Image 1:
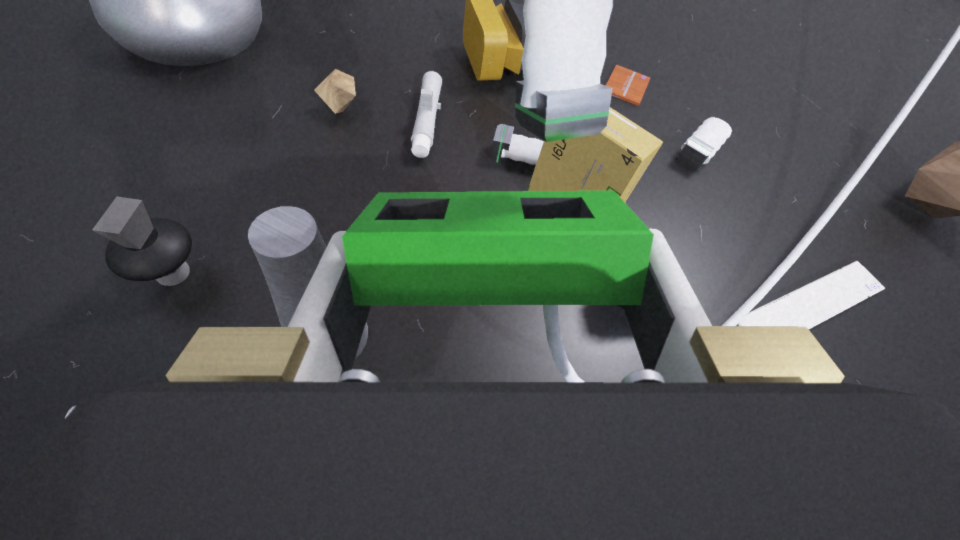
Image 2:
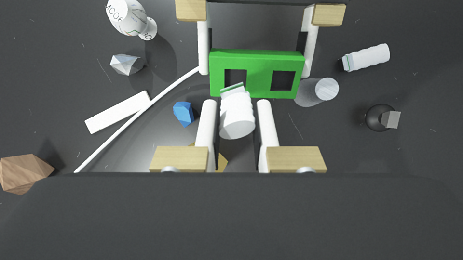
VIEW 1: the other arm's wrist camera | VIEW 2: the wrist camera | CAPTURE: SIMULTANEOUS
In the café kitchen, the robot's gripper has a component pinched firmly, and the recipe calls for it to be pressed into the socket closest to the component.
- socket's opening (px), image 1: [555, 207]
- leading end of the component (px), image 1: [558, 129]
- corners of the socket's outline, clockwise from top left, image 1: [519, 197], [581, 197], [595, 218], [524, 218]
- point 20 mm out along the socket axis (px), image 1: [561, 109]
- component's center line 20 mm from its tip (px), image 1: [567, 16]
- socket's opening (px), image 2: [235, 79]
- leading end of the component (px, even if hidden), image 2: [235, 95]
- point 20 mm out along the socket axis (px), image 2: [235, 95]
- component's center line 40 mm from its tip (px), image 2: [237, 129]
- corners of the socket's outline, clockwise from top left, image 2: [224, 68], [247, 69], [245, 90], [224, 89]
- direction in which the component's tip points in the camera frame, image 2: [-0.01, -0.51, 0.86]
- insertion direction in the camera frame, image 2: [0.00, -0.63, 0.77]
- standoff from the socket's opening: 15.8 mm
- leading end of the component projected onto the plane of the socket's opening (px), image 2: [235, 83]
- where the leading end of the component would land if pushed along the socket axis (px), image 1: [553, 203]
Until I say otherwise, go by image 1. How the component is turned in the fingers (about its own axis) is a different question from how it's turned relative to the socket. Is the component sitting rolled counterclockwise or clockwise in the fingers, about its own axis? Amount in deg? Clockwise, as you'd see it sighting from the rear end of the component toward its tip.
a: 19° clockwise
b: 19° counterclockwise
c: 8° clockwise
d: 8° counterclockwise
b
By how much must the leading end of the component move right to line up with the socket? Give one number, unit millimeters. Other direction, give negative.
0.3
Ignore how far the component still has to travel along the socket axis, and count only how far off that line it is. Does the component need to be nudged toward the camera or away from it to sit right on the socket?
Toward it
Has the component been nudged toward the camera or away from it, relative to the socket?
Away from it
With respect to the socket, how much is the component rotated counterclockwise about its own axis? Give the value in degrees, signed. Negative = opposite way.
21
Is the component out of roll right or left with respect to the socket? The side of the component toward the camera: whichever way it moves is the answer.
right
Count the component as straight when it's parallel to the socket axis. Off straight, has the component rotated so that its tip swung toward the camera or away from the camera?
Away from the camera
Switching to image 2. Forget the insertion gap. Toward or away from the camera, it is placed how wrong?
Too far away from the camera
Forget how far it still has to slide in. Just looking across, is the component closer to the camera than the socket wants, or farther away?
farther away
